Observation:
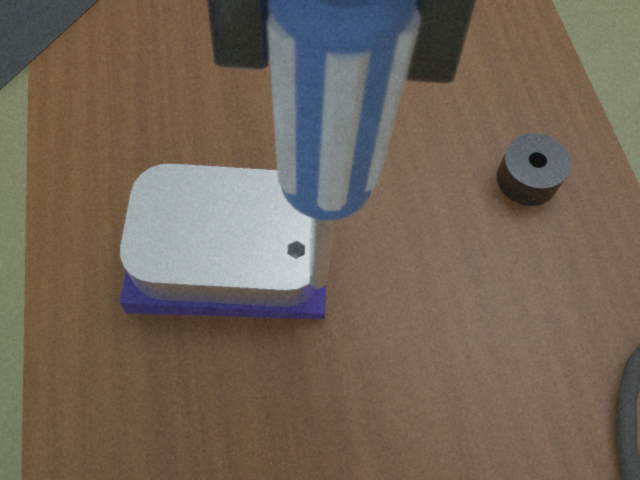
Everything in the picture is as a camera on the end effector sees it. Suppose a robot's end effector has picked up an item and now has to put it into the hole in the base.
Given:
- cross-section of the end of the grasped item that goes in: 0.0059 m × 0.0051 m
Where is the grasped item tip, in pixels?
[317, 280]
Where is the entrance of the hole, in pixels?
[296, 249]
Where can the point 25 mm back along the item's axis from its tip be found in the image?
[320, 250]
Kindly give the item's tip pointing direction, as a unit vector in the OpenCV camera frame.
[-0.03, 0.39, 0.92]
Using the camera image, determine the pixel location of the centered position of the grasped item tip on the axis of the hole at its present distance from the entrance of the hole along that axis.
[296, 249]
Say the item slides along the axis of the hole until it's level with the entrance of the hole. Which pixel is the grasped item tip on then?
[317, 280]
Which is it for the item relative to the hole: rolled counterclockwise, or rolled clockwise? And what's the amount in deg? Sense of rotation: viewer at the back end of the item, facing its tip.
1° clockwise
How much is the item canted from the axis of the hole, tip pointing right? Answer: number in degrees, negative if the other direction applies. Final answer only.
+1
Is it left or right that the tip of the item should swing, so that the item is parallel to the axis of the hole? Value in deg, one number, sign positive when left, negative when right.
+1
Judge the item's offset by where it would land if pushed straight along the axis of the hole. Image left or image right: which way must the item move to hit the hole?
Image left
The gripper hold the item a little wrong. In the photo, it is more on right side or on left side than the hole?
Right side
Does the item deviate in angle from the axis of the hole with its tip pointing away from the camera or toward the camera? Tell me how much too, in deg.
2° away
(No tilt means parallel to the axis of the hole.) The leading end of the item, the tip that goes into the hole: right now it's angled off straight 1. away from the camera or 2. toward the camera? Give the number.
1
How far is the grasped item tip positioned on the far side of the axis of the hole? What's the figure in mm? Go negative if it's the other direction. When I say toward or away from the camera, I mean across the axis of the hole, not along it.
-9.9
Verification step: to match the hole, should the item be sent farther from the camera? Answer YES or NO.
YES
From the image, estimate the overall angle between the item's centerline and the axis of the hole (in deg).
2
